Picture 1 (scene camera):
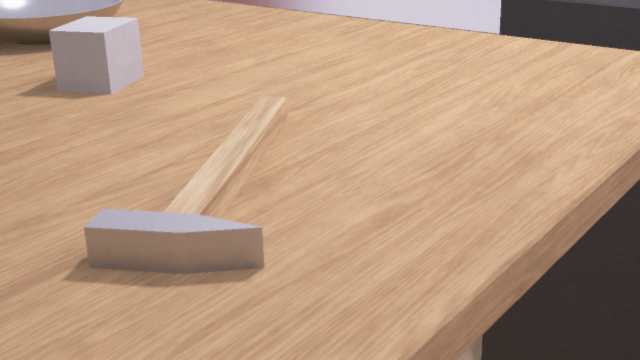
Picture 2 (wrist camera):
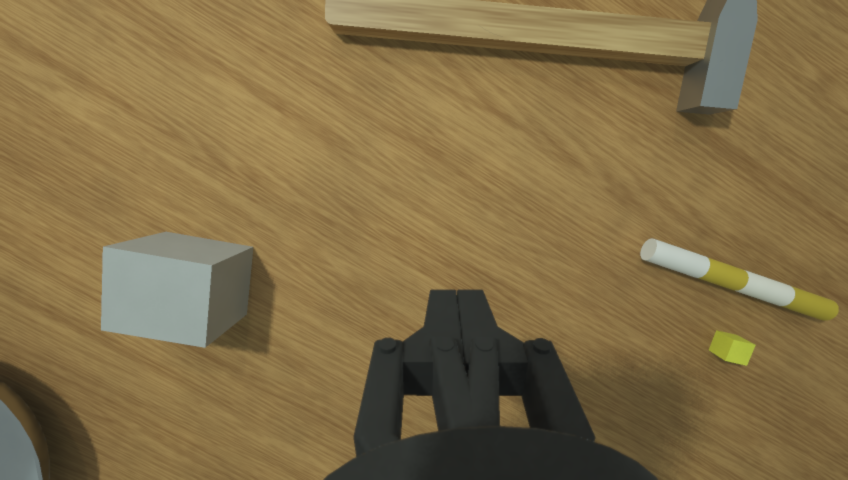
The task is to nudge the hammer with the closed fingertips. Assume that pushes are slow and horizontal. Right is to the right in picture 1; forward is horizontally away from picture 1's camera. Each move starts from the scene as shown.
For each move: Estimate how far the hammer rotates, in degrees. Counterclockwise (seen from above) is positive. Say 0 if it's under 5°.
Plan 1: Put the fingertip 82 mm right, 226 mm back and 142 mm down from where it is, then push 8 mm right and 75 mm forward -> -45
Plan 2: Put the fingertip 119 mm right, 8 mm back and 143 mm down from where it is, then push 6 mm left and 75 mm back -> 0
